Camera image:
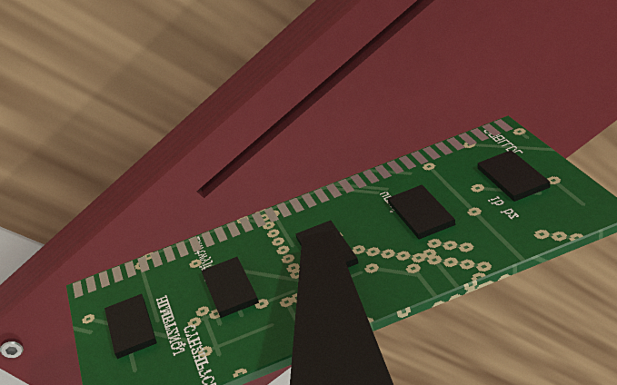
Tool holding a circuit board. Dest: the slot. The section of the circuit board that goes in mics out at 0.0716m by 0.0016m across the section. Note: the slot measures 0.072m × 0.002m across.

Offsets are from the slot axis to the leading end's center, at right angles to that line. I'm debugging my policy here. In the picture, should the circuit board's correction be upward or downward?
Upward
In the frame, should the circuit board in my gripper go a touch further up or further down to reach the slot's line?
up
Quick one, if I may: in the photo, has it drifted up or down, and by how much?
Down, 16 mm
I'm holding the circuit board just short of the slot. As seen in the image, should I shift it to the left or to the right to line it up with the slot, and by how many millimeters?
To the right, 16 mm
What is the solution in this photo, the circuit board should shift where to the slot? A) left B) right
B
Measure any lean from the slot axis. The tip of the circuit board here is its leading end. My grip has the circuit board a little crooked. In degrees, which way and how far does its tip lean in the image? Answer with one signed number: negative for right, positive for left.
5°
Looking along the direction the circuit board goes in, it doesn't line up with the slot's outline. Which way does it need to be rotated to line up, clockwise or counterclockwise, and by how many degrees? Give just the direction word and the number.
counterclockwise 26
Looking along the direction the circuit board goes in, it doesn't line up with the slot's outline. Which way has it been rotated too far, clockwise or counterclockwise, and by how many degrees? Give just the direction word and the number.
clockwise 26
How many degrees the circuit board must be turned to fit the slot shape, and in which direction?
26° counterclockwise
